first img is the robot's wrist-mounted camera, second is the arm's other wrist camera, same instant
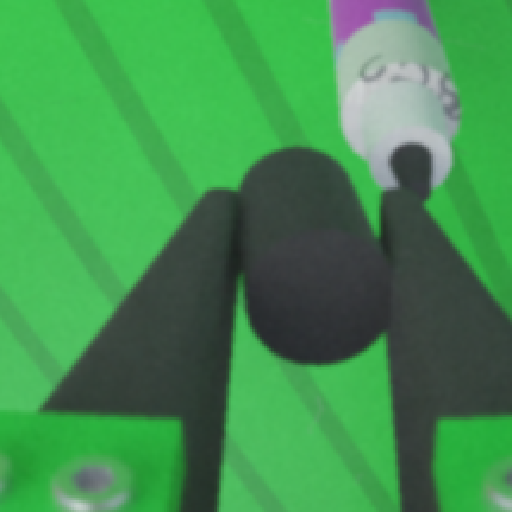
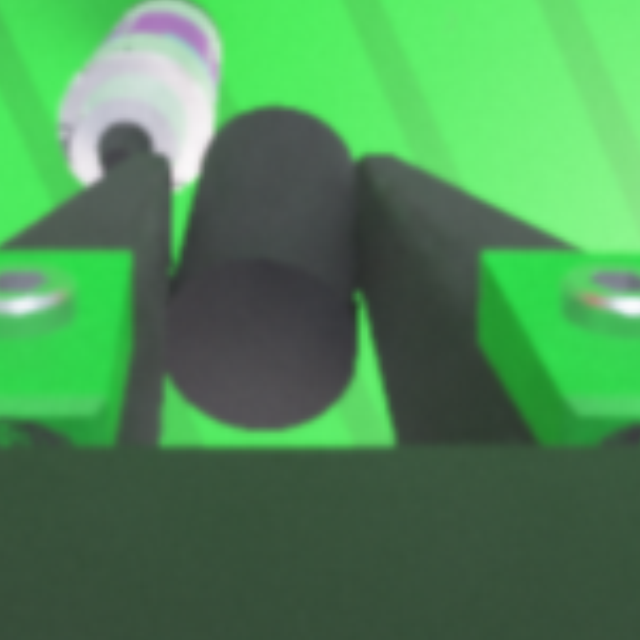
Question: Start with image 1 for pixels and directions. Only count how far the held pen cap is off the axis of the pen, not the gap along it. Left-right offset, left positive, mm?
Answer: 15.6 mm

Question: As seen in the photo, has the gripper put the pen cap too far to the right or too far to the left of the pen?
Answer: It has put it too far to the left.

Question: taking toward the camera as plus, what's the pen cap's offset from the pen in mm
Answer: +2.2 mm

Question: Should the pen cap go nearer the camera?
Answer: No

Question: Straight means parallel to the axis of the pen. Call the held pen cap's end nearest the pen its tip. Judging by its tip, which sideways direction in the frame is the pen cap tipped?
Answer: Left

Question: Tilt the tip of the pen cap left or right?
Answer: Right

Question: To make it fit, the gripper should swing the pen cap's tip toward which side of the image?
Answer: Right

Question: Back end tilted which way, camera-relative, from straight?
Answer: Toward the camera.
